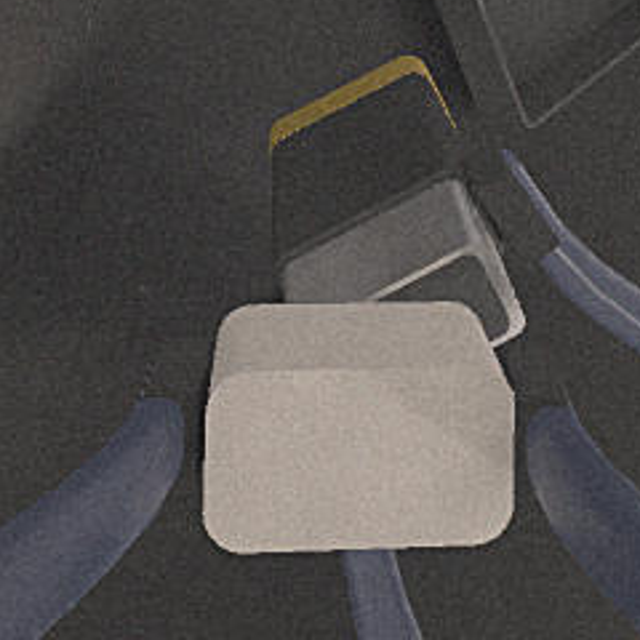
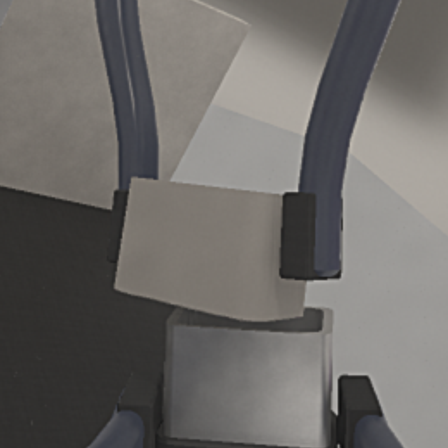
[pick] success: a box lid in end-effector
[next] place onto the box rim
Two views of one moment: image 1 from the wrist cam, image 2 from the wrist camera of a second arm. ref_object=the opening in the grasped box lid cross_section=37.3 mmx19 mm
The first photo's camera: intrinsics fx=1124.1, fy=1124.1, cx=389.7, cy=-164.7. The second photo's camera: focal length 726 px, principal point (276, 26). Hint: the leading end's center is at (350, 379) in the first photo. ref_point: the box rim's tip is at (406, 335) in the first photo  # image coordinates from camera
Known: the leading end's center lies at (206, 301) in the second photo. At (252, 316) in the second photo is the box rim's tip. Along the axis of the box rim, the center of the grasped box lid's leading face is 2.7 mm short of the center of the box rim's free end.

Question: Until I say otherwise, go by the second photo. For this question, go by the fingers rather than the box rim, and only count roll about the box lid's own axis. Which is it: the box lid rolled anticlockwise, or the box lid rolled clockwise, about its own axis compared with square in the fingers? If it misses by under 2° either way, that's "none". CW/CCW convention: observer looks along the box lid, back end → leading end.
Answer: none
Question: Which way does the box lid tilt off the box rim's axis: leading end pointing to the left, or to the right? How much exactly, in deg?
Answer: 6° left
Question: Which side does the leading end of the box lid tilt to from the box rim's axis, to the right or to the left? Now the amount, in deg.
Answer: 6° left
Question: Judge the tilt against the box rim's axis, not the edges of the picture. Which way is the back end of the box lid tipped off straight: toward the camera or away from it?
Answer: The back end is tipped away from the camera.
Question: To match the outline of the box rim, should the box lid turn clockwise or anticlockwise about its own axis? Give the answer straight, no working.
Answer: anticlockwise
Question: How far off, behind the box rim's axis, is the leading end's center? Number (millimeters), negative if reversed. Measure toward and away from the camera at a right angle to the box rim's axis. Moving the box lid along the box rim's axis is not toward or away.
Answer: +1.2
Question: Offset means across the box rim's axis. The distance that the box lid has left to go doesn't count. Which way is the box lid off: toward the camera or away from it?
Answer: Away from the camera, 1.2 mm.
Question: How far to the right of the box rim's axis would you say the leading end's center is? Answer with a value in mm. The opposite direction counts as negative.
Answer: -10.4
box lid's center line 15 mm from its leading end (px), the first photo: (356, 423)
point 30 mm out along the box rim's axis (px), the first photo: (434, 464)
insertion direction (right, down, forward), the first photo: [-0.11, -0.13, 0.98]
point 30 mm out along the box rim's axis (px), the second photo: (256, 180)
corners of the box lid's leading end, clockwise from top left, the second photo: (103, 288), (171, 284), (312, 316), (251, 324)
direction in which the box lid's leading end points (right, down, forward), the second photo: [-0.11, 0.97, -0.22]
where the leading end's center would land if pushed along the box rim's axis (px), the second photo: (206, 313)
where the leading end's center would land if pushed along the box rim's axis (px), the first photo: (349, 368)
